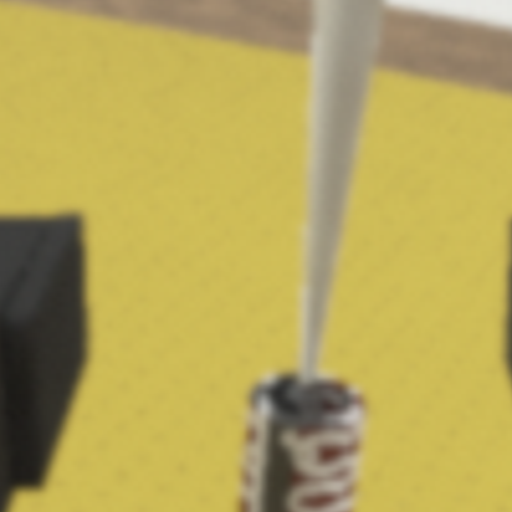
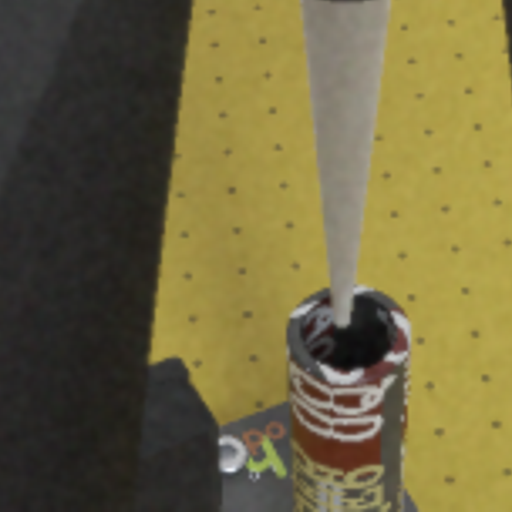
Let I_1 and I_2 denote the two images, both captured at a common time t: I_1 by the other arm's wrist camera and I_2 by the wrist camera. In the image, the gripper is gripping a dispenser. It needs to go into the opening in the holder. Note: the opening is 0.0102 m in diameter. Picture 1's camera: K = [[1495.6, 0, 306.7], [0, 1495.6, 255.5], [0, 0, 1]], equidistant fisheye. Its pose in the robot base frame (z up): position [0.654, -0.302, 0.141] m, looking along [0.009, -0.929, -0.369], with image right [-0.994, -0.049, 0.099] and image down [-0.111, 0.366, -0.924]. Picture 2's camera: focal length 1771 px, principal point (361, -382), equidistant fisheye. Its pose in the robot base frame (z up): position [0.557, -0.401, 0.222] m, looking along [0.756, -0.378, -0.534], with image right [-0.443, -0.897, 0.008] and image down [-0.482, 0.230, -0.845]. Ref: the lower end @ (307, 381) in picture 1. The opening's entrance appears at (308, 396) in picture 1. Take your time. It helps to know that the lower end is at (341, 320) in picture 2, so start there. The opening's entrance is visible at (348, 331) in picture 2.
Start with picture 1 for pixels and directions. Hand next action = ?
It's lined up and straight, so push it straight in.
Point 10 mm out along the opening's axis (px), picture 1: (317, 314)
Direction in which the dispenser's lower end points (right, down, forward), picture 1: [-0.10, 0.93, 0.36]
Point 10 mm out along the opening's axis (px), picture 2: (349, 276)
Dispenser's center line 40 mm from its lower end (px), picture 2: (344, 61)
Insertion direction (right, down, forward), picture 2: [-0.01, 0.85, 0.53]
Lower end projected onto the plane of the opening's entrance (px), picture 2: (341, 331)
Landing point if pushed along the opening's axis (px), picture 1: (305, 399)
